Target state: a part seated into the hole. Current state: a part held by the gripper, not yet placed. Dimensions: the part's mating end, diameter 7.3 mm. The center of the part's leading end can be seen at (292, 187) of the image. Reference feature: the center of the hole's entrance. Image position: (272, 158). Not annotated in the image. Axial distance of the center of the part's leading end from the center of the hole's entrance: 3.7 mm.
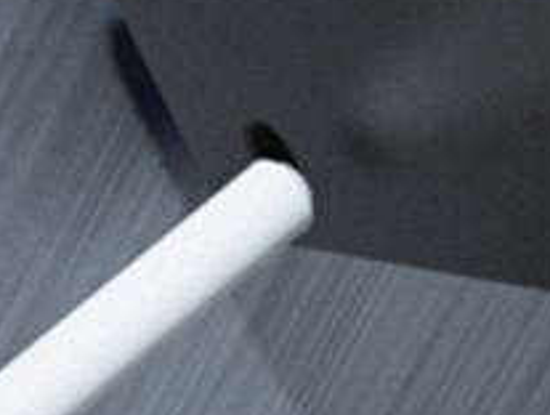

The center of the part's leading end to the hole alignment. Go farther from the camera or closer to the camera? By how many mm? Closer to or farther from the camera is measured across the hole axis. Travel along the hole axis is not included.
Farther, 8.3 mm

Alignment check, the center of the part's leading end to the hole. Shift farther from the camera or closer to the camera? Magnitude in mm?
Farther, 8.3 mm
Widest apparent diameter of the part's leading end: 54 px
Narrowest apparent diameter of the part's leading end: 24 px

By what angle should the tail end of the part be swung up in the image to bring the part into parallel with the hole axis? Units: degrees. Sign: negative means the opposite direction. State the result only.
4.6

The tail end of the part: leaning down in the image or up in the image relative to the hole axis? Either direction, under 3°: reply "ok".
Down
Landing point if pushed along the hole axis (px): (325, 164)

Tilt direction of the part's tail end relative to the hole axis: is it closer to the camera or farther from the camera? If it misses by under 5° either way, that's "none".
none
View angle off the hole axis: 66.3°
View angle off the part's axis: 64.9°
